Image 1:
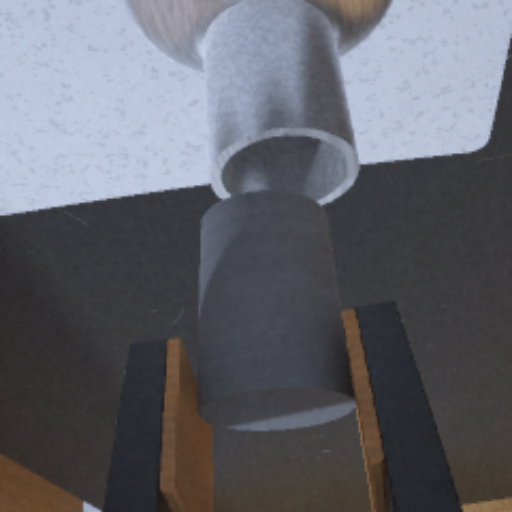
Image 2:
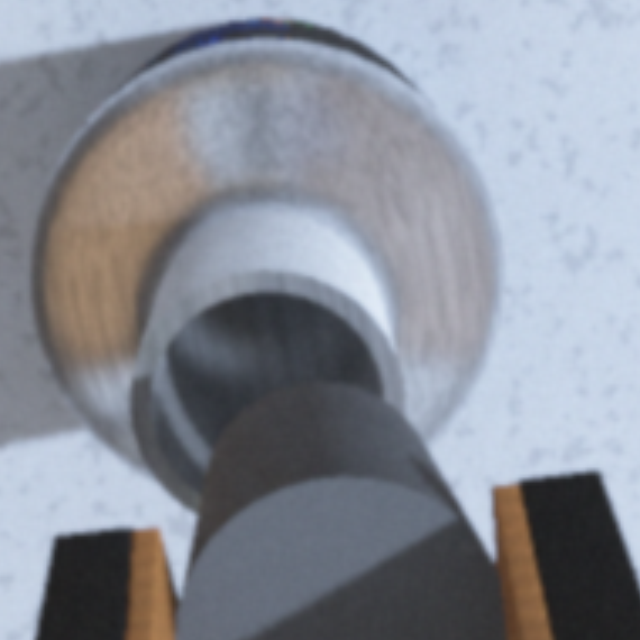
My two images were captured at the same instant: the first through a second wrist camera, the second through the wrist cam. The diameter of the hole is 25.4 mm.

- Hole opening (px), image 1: (284, 174)
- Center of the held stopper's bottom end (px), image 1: (264, 223)
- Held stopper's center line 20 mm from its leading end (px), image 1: (270, 325)
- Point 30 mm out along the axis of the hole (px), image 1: (300, 311)
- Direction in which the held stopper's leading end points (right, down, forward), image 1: [-0.05, -0.91, 0.42]
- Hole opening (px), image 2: (267, 406)
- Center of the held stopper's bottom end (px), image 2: (319, 492)
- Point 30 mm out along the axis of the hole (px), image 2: (267, 503)
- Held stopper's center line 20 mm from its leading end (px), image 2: (331, 565)
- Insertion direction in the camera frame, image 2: [-0.02, -0.31, 0.95]
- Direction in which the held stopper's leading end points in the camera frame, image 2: [-0.04, -0.28, 0.96]
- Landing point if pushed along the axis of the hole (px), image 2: (315, 448)
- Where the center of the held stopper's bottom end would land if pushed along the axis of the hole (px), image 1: (258, 161)
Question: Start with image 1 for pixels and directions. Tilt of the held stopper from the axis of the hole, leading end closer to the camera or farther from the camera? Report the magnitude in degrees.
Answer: 2° closer
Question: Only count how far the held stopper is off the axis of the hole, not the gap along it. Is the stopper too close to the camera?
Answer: Yes.
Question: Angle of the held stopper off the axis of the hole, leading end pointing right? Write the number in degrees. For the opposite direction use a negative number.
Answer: 1
